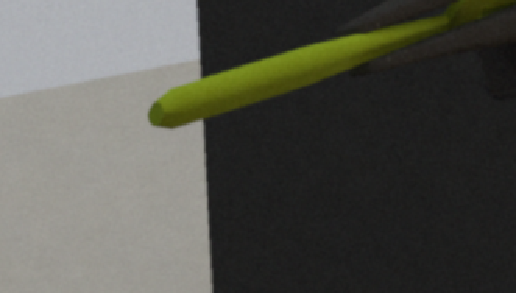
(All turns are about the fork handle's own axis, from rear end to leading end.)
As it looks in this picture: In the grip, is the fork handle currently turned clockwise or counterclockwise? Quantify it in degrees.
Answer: counterclockwise, 30°

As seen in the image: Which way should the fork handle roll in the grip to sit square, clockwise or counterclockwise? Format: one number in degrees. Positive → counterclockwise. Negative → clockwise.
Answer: -30

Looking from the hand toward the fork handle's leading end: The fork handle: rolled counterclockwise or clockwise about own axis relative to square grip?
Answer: clockwise

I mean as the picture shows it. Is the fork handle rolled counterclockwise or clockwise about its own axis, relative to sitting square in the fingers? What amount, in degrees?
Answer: counterclockwise, 30°
